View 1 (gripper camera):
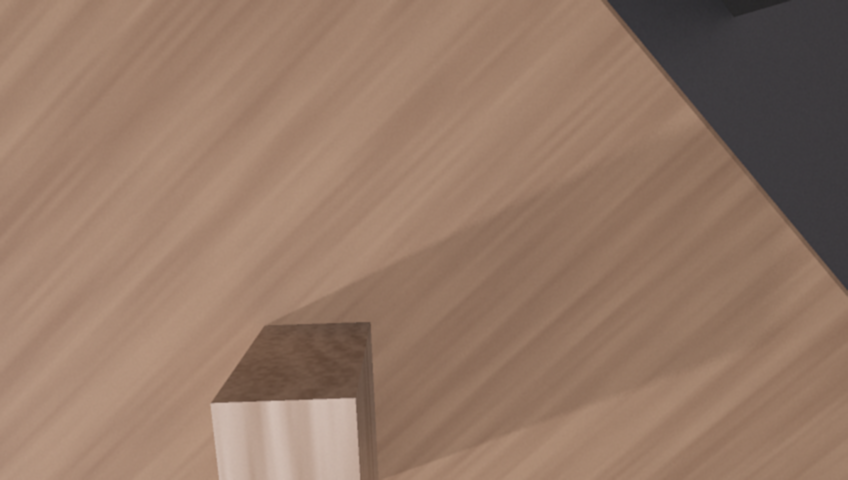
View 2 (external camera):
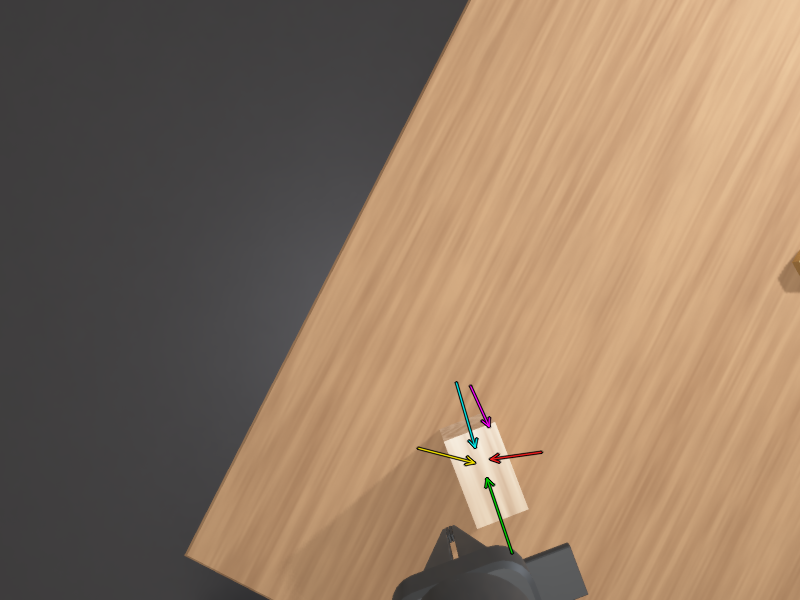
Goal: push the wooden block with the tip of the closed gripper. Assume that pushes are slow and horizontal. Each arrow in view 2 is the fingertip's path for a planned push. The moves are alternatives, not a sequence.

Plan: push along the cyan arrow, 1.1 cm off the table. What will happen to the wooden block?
It slides along with almost no turn.

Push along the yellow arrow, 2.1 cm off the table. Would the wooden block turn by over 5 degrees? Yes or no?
Yes
